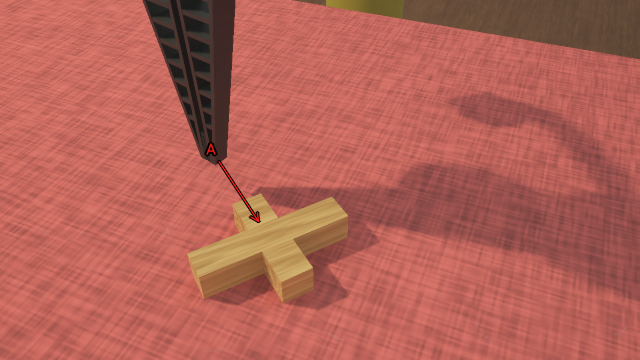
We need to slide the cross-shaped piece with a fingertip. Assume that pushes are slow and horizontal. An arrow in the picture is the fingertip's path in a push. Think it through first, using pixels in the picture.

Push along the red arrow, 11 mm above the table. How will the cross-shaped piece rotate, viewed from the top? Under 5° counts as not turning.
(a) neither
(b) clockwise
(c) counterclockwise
Center of mass: (271, 245)
Path: (218, 161) to (258, 221)
Looking along the push, its line passes 1 mm left of the center of mass.
That leaves almost no lever to turn it.
Answer: a
